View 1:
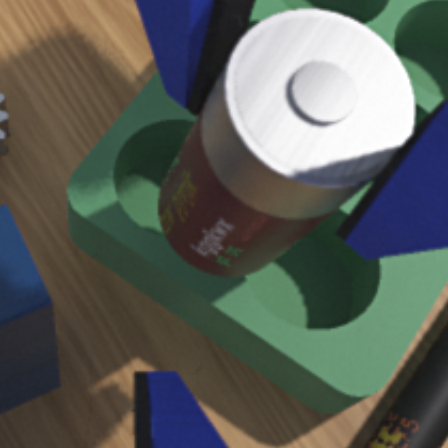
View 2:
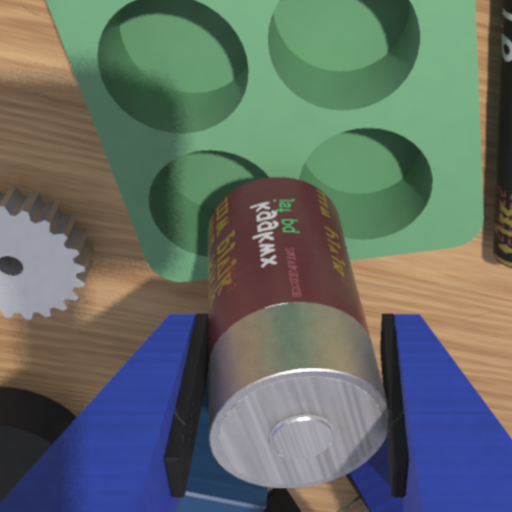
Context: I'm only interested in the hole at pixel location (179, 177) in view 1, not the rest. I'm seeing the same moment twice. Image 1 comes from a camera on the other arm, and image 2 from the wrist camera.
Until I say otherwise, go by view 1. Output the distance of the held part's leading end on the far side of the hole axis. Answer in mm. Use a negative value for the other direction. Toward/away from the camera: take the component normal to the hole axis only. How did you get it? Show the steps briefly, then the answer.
View 1: tip at (225, 210), hole at (179, 177)
View 2: tip at (275, 231), hole at (215, 207)
Let g be the gap along the axis, d the offset away from view 1's camera, and s the offset to the right in view 1
s ≈ 13.1 mm
In view 1 it looks -5.0 mm out along the axis: 0.46 g + 0.89 d - 0.06 s = -5.0
In view 2 it looks 3.2 mm out along the axis: 0.59 g - 0.62 d - 0.52 s = 3.2
Solving: g = 7.8 mm, d = -8.8 mm
Answer: -8.8

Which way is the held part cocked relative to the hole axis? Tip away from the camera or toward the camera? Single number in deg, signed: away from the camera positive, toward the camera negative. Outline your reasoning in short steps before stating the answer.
If it were straight, the held part would be seen about 26° from end-on
It's seen about 24° from end-on
Its tail end leans 26 - 24 = 2° toward the camera, so its tip points away from the camera
Answer: 2

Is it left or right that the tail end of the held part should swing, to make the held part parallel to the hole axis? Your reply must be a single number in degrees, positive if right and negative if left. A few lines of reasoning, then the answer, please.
Tip at (225, 210)
50 mm back along its center line: (298, 122)
If it were straight, that would be at (271, 99)
The difference has a component of 32.3 px right
At about 5.58 px/mm, that's 32.3 / 5.58 = 5.8 mm
Its tail end leans asin(5.8 / 50) = 7° that way, so its tip points left
Answer: -7
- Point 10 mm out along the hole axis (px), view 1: (184, 159)
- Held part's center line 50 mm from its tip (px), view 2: (295, 387)
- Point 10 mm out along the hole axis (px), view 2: (210, 230)
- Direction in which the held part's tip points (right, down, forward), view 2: [-0.14, -0.56, 0.81]
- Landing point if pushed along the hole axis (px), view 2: (276, 213)
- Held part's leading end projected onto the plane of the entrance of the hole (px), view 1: (219, 223)

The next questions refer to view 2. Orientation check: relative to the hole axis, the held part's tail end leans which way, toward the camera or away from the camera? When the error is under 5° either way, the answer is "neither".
neither
